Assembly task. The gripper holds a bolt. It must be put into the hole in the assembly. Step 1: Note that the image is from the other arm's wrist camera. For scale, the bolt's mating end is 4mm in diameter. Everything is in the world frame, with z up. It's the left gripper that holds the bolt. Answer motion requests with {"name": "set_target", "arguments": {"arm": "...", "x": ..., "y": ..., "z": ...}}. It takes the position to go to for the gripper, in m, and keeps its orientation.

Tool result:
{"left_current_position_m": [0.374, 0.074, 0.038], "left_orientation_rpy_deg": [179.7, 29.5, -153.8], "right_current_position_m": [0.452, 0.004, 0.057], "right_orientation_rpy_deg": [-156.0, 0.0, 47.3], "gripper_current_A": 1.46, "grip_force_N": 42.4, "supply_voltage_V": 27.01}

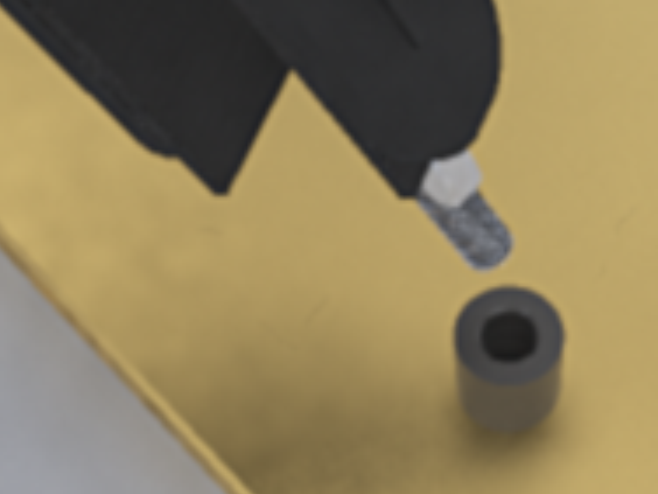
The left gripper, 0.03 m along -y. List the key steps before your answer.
Now at [0.374, 0.074, 0.038]
Move by [0.000, -0.030, 0.000]
x: 0.374 + 0.000 = 0.374
y: 0.074 - 0.030 = 0.044
z: 0.038 + 0.000 = 0.038
=> {"name": "set_target", "arguments": {"arm": "left", "x": 0.374, "y": 0.044, "z": 0.038}}
